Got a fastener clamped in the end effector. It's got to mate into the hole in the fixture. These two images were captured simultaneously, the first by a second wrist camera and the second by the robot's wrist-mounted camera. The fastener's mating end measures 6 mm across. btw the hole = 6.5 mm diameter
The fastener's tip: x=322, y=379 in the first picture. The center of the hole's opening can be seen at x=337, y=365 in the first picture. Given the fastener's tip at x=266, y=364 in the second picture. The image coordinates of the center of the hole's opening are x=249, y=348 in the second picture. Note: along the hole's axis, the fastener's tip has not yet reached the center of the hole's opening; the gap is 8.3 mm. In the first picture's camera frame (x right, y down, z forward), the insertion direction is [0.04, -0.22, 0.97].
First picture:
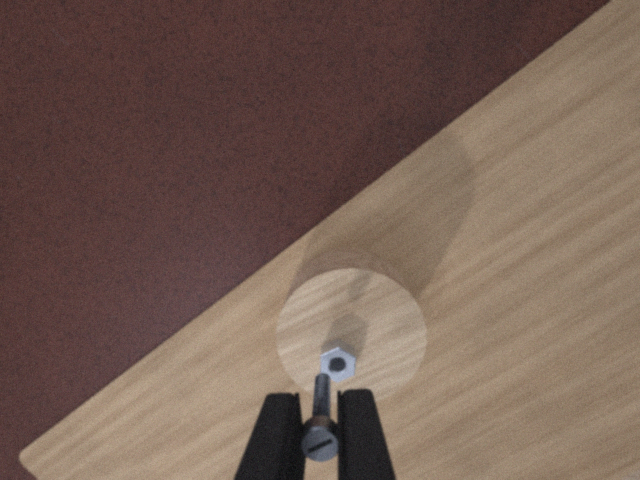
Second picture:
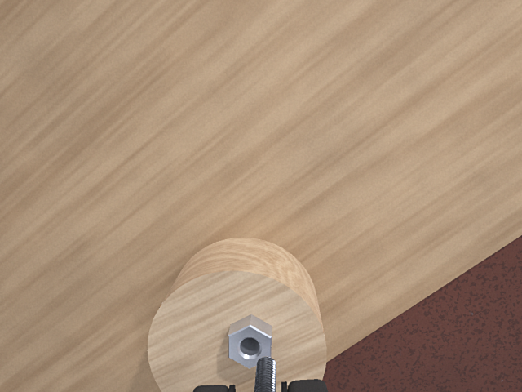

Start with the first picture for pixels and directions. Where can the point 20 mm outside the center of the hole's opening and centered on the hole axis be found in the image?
x=338, y=401
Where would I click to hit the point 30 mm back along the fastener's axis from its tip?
x=319, y=444
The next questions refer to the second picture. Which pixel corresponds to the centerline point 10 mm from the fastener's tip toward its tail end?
x=265, y=388
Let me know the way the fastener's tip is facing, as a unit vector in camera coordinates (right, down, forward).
[0.05, -0.27, 0.96]
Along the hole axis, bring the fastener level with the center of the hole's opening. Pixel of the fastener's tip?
x=267, y=347
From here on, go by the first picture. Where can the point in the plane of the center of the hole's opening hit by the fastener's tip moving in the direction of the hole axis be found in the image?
x=323, y=366
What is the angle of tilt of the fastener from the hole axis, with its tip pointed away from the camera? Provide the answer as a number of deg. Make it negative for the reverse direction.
+3
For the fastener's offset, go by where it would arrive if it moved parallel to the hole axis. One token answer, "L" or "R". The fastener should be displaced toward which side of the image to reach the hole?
R
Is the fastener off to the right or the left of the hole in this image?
The left
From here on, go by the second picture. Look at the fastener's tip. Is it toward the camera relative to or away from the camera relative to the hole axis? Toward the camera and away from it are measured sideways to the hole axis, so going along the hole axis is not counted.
Toward
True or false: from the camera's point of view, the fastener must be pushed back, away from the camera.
True
